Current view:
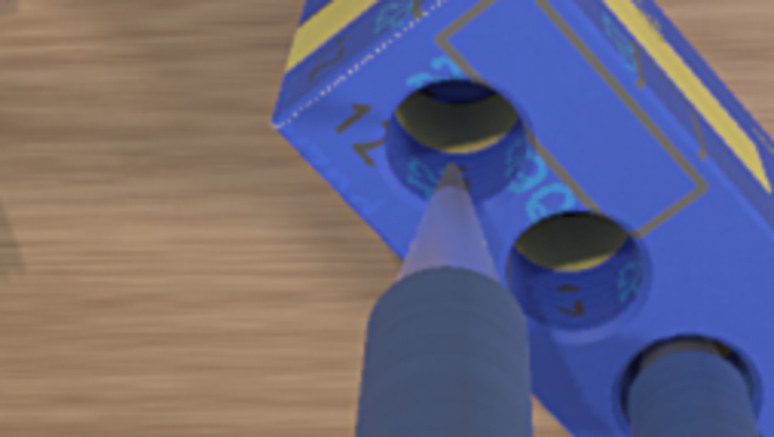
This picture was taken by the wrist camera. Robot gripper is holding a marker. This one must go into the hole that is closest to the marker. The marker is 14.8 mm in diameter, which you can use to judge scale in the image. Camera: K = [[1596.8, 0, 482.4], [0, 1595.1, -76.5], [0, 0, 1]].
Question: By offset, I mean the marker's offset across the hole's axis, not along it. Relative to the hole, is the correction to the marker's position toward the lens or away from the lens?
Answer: Away from the lens
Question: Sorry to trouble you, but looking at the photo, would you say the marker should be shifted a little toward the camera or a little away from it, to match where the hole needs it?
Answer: away
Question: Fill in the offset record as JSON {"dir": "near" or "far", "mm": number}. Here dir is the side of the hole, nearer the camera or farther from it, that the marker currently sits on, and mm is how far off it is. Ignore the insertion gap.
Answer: {"dir": "near", "mm": 2}
